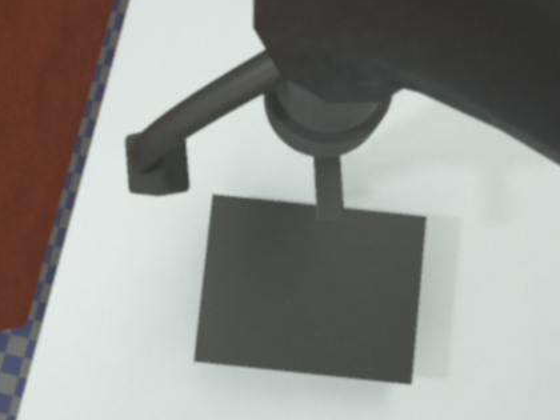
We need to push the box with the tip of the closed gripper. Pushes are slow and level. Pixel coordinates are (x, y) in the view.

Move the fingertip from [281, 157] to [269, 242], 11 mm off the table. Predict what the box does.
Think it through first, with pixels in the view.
In the view, it goes mostly down.
The center of mass is at [308, 287].
The push's line passes left of the center of mass.
Pushing down, left of the center of mass, turns it counterclockwise.
Answer: It slides, and turns counterclockwise by about 15° (seen from above).
